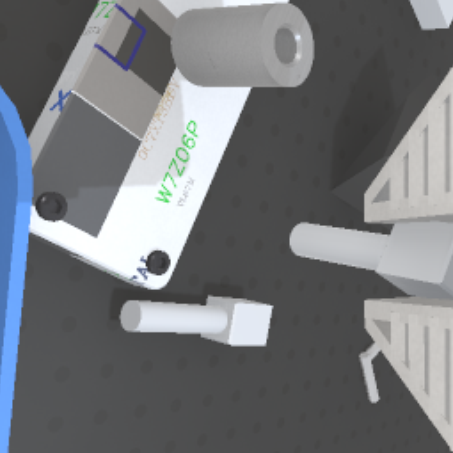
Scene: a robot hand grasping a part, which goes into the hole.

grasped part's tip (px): [302, 239]
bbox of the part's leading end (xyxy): [289, 222, 314, 256]
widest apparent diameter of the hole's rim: 37 px
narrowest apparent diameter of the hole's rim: 22 px
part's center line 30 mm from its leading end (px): [424, 260]
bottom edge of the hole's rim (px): [288, 63]
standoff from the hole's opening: 8 mm
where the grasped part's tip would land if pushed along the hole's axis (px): [271, 234]
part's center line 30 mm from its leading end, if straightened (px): [437, 260]
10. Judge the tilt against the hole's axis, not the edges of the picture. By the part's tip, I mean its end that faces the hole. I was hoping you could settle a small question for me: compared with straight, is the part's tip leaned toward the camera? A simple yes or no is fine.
No
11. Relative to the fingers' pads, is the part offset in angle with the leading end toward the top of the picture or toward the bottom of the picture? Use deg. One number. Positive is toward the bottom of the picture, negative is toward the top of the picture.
-8
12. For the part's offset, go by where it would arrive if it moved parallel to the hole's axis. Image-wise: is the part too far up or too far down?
Too far down
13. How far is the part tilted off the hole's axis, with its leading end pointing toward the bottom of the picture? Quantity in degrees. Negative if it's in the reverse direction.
1
